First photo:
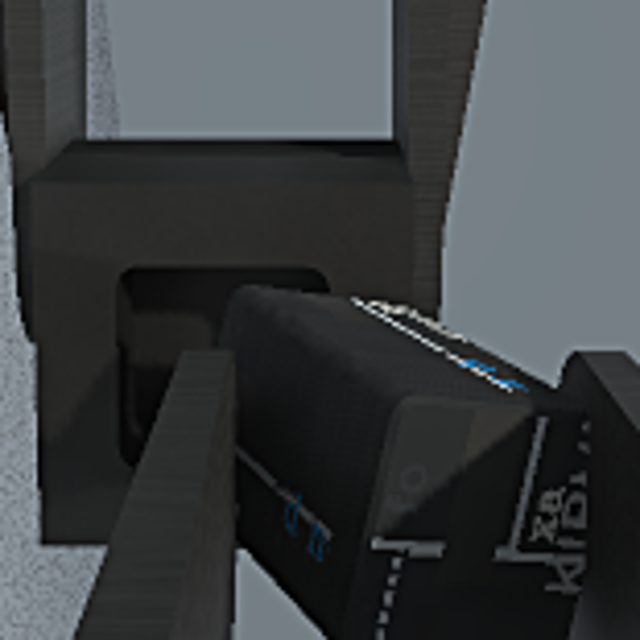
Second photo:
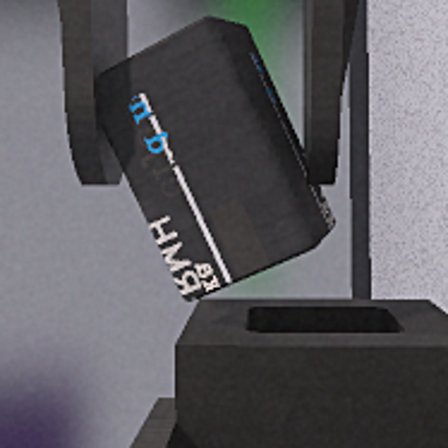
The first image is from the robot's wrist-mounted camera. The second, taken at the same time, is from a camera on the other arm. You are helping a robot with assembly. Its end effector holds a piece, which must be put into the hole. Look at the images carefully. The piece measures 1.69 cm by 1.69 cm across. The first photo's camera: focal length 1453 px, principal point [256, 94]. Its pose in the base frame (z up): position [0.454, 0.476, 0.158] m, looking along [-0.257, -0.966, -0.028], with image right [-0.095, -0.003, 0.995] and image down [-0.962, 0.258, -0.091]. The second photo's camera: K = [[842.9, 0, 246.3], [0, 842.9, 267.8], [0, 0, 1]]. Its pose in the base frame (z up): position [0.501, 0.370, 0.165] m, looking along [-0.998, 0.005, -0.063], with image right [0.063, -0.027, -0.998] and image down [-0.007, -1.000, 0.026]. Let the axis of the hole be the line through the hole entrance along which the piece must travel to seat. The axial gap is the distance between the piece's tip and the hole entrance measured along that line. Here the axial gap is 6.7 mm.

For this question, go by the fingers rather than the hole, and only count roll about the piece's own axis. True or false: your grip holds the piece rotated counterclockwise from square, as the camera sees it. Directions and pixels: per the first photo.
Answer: False

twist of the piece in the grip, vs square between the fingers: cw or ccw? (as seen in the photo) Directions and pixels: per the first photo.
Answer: cw

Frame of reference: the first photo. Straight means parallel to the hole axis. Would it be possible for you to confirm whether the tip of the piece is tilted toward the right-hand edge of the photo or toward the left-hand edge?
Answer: It is tilted toward the left-hand edge.

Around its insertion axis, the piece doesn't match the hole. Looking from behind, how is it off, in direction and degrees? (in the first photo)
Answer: Clockwise by 14°
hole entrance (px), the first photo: [223, 370]
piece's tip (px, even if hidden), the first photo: [303, 398]
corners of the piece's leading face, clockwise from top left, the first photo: [233, 287], [412, 312], [368, 502], [188, 489]
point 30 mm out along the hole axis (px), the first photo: [196, 526]
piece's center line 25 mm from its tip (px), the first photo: [469, 525]
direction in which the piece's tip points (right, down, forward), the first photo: [-0.39, -0.13, 0.91]
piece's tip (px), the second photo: [265, 262]
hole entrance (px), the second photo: [321, 318]
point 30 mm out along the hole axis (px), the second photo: [323, 62]
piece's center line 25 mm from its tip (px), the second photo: [174, 68]
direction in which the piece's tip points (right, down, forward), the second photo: [0.42, 0.90, 0.09]
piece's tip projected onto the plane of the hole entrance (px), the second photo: [264, 318]
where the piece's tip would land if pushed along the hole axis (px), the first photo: [303, 370]
